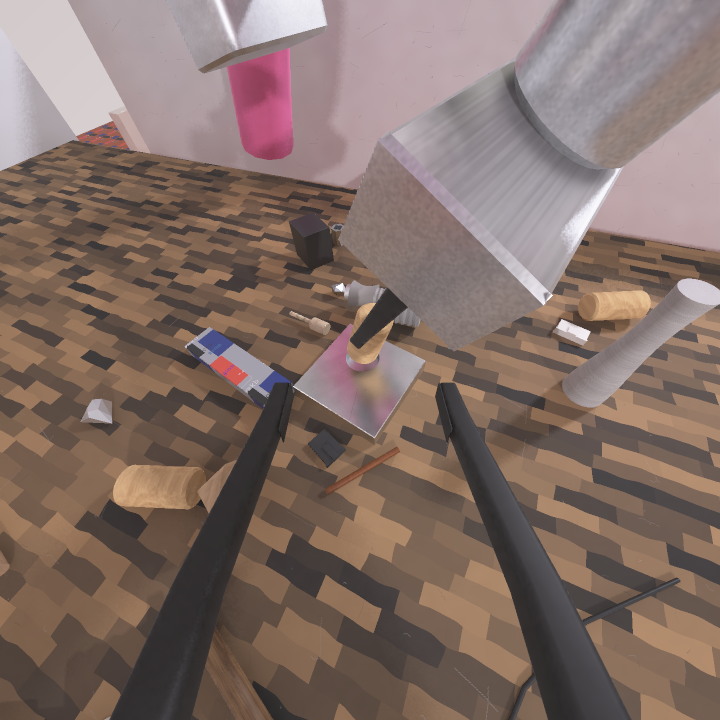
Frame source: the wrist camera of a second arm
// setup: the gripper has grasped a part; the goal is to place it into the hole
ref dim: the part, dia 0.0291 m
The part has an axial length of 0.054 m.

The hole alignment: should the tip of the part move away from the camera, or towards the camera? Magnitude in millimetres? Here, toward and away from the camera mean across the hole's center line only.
away, 0.2 mm

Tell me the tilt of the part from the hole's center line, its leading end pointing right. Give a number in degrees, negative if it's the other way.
-12

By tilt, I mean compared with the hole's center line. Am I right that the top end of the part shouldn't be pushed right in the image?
Yes

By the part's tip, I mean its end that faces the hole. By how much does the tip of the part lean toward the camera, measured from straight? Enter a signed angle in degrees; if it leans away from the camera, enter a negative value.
-8°

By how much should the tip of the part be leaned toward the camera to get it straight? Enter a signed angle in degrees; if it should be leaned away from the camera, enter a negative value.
8°

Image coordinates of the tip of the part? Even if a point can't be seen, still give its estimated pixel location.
(362, 350)

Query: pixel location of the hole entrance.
(362, 357)

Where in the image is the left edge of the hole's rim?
(345, 358)

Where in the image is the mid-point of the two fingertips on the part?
(372, 325)

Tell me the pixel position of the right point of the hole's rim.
(379, 356)

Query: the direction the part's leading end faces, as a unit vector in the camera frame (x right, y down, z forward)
[-0.18, 0.45, 0.88]

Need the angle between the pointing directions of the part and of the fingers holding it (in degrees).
13°

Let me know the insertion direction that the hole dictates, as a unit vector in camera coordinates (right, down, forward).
[0.04, 0.57, 0.82]

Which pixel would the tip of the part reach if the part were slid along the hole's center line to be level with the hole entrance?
(362, 357)
